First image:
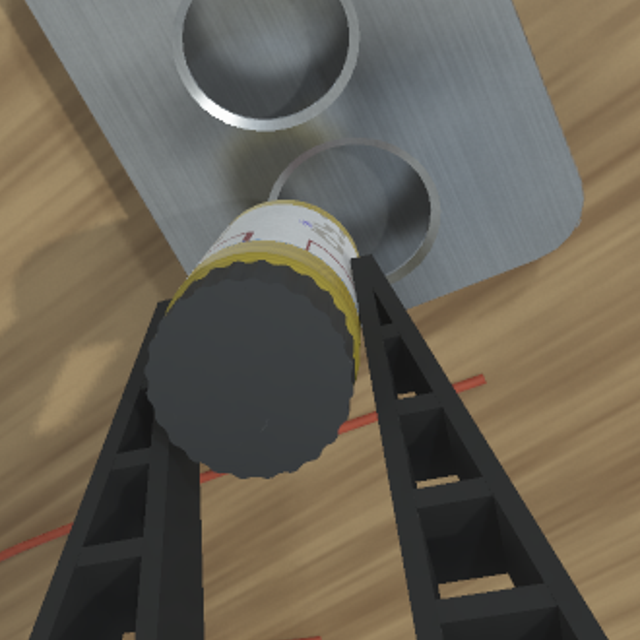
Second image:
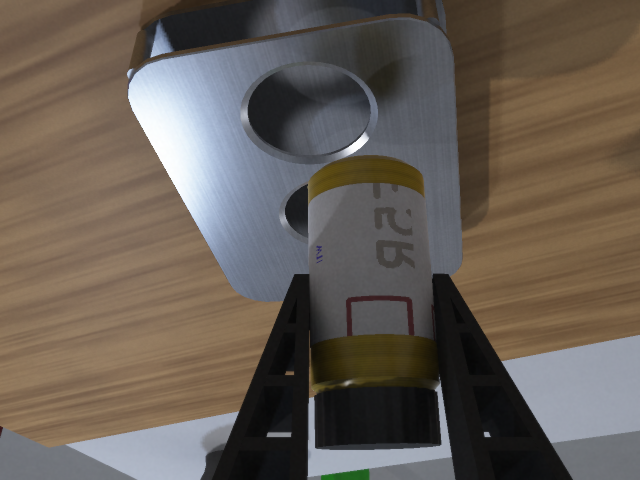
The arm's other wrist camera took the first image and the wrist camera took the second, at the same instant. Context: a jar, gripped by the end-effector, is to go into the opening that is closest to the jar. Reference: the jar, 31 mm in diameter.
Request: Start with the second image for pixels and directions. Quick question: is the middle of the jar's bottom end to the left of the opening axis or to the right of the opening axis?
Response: Right

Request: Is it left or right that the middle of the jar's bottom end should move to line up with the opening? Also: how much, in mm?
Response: 14.9 mm left
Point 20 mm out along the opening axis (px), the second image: (309, 168)
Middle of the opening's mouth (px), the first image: (352, 218)

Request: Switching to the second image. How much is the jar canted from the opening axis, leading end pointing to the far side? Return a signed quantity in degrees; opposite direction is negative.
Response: -17
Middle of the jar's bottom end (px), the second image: (365, 178)
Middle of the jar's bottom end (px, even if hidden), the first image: (286, 271)
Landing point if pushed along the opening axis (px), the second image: (361, 121)

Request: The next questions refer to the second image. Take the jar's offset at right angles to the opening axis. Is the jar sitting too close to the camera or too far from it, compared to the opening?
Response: Too far

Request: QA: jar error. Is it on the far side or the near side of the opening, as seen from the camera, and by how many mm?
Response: Far side, 2.6 mm
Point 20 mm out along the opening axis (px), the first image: (358, 260)
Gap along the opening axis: 21.7 mm
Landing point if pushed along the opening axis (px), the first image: (286, 225)
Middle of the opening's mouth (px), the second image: (309, 117)
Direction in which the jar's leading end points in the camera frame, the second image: [-0.02, -0.94, 0.34]
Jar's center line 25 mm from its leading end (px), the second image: (369, 266)
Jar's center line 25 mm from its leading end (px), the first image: (275, 301)

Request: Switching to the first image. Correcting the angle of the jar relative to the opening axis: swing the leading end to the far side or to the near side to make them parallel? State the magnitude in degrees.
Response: 16° to the near side

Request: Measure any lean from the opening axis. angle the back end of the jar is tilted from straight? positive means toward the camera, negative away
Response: +16°
